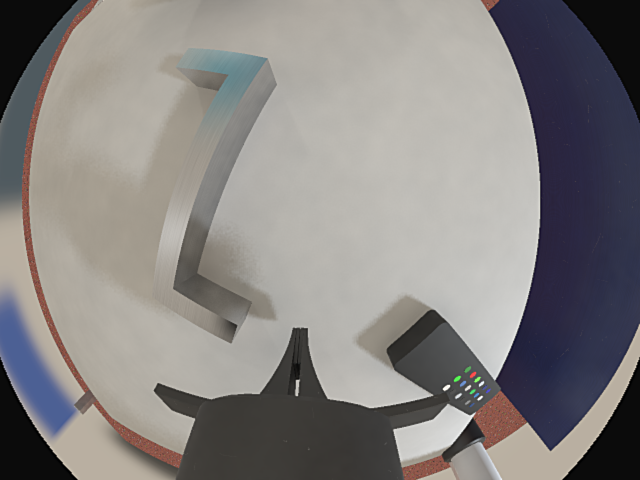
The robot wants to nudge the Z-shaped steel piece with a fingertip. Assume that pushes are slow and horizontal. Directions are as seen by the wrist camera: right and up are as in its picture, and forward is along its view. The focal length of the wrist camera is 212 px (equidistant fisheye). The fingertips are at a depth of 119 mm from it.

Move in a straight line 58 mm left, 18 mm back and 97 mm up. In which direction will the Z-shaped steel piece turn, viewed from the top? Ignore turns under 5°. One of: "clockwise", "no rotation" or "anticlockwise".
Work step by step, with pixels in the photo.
The push goes from (301, 336) to (196, 170).
In the photo, it goes mostly up.
The center of mass is at (202, 183).
The push's line passes through the center of mass.
Pushing up, through the center of mass, slides it with almost no turn.
Answer: no rotation

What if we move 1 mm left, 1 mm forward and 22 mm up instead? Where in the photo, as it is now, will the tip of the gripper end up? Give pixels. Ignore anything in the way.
(299, 302)

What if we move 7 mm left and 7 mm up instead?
(289, 326)

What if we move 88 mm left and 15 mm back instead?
(165, 330)

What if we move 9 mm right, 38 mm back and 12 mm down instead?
(315, 390)

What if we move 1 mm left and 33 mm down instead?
(301, 378)
